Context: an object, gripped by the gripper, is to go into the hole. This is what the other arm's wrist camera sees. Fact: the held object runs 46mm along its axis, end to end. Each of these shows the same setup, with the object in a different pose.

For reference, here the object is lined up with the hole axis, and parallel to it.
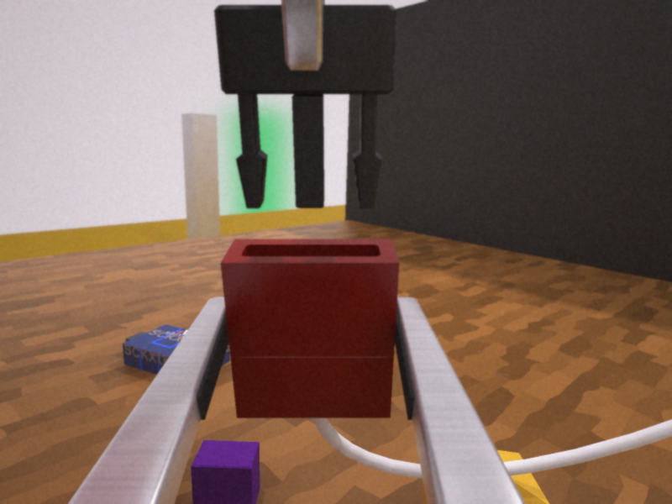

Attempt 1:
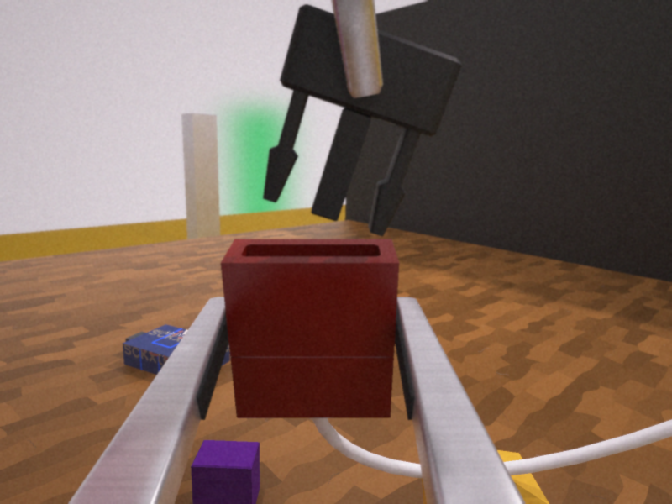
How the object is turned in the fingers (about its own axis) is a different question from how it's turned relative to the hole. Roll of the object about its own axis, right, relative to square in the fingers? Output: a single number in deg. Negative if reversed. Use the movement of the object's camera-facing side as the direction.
-2
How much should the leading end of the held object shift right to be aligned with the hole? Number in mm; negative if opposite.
-4
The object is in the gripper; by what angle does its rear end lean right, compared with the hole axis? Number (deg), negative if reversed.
18
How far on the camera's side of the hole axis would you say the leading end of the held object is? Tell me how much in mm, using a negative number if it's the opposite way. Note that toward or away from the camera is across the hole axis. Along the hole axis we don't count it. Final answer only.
0
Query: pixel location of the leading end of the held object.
(323, 215)
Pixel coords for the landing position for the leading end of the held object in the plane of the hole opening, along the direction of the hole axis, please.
(324, 250)

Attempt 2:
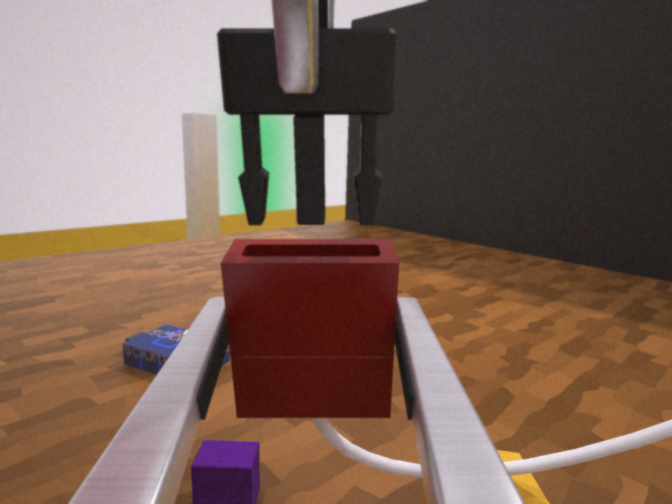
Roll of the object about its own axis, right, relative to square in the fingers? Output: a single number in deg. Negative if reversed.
8
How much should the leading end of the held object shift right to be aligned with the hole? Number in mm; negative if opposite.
0
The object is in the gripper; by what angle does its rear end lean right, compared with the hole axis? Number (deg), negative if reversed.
0
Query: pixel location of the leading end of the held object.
(311, 220)
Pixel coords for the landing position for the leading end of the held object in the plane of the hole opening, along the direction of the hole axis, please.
(312, 250)

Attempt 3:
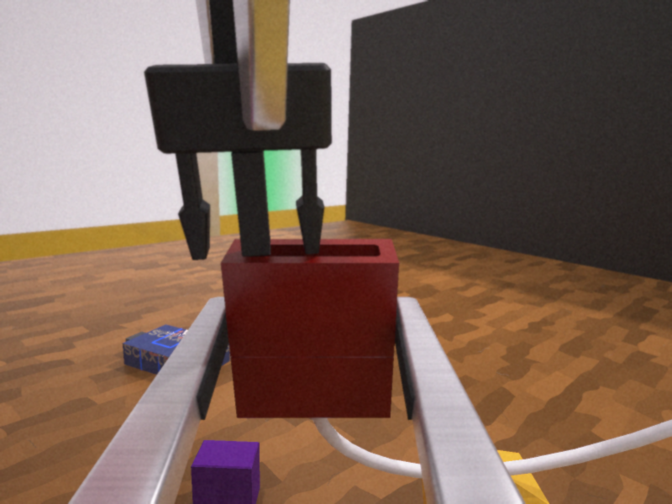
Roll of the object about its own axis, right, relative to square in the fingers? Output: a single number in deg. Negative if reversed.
-24
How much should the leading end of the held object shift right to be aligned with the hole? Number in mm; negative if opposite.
15
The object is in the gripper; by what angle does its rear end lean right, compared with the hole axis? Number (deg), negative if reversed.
-1
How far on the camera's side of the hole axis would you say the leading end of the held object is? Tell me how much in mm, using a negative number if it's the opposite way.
1
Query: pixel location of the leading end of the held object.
(256, 250)
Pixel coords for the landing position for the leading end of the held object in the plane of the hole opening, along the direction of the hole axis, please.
(257, 254)

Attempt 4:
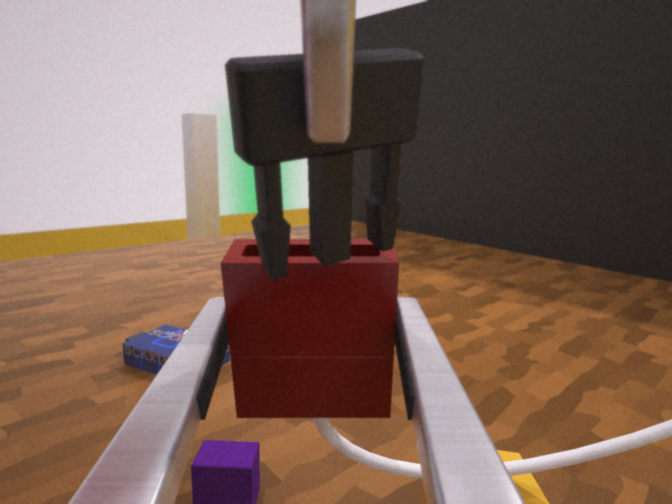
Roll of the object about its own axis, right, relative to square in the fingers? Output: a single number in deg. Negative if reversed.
27
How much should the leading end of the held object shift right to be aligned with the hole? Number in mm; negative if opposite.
-5
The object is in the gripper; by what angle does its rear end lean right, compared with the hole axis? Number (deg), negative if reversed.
0
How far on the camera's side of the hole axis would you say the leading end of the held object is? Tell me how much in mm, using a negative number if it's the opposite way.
12
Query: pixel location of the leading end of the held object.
(329, 256)
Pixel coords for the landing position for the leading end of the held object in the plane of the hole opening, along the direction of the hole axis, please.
(329, 268)
